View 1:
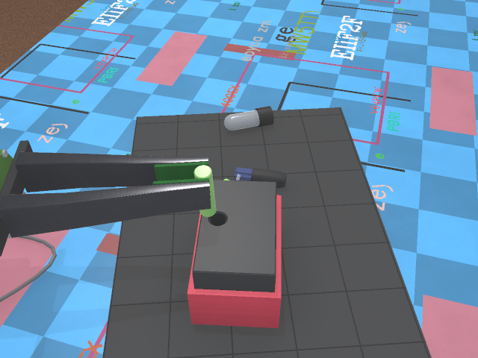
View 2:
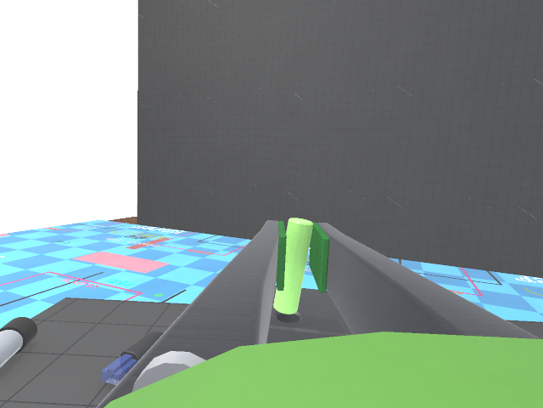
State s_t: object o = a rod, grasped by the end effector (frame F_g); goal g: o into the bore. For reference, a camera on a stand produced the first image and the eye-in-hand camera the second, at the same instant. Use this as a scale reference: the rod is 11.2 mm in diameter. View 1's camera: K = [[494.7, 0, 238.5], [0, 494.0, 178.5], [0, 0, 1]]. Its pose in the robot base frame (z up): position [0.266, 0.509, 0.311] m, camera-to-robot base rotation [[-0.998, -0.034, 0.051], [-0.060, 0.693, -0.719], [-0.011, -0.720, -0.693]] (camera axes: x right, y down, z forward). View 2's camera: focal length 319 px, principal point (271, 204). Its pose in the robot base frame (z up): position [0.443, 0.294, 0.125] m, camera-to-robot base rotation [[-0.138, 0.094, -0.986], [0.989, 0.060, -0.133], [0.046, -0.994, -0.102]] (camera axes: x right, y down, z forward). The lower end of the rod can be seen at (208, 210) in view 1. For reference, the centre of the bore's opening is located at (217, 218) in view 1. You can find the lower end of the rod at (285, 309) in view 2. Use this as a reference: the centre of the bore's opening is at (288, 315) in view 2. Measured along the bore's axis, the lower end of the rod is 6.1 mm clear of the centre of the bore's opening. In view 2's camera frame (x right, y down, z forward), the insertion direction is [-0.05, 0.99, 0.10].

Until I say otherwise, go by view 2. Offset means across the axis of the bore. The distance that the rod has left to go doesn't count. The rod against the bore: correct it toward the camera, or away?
away
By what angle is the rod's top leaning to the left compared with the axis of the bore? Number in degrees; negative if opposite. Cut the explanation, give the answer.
-7
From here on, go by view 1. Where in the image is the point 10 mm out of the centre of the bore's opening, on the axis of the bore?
(217, 208)
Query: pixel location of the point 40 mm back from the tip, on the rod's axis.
(203, 173)
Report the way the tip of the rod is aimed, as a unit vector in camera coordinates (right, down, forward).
[0.03, 0.63, 0.77]
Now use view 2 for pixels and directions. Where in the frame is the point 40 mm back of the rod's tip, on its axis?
(300, 224)
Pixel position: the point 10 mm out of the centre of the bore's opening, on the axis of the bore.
(289, 295)
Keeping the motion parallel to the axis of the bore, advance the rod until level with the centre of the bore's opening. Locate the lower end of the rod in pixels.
(284, 321)
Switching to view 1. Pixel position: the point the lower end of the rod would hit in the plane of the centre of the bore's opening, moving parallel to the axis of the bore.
(208, 216)
